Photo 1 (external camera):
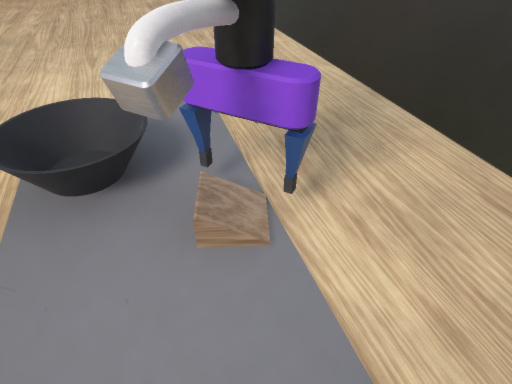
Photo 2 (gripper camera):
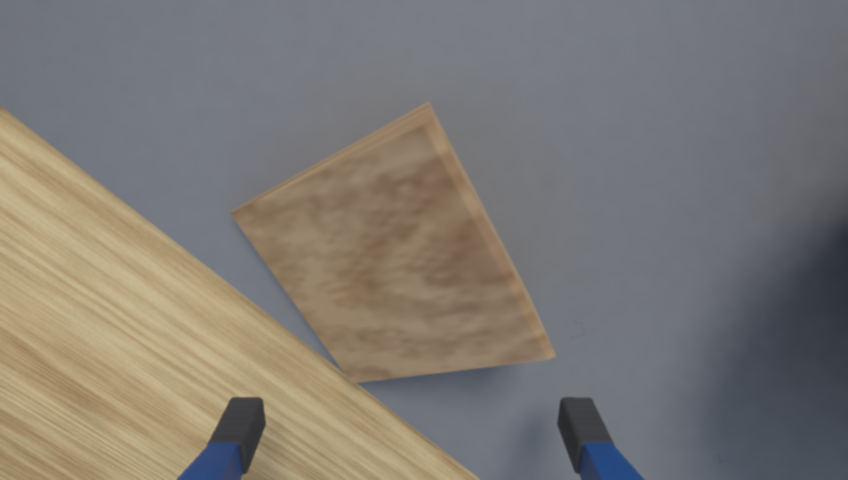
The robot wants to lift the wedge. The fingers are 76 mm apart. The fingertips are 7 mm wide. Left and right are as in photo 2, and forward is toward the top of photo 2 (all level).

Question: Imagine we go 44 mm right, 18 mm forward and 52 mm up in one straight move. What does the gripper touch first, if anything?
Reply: Nothing
